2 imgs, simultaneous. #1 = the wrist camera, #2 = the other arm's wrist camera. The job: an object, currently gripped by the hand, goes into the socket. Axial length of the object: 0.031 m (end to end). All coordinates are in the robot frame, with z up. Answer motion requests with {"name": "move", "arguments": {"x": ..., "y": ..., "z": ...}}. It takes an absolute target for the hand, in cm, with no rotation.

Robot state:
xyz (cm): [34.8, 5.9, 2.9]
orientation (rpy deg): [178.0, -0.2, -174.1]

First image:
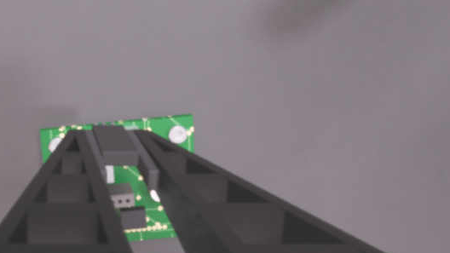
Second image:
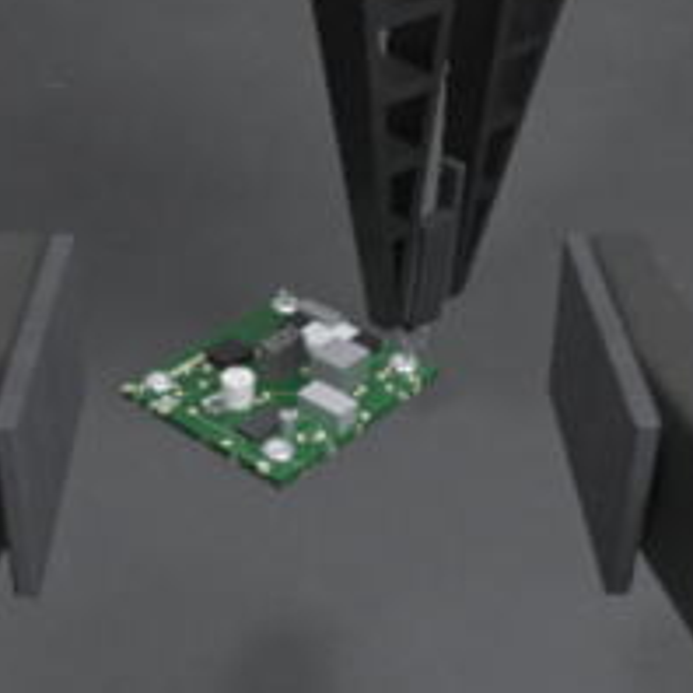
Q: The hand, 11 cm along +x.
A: {"name": "move", "arguments": {"x": 45.8, "y": 5.9, "z": 2.9}}
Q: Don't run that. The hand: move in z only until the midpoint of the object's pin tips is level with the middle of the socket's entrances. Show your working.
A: Now at [34.8, 5.9, 2.9]
Move by [0.0, 0.0, -0.8]
x: 34.8 + 0.0 = 34.8
y: 5.9 + 0.0 = 5.9
z: 2.9 - 0.8 = 2.1
Answer: {"name": "move", "arguments": {"x": 34.8, "y": 5.9, "z": 2.1}}
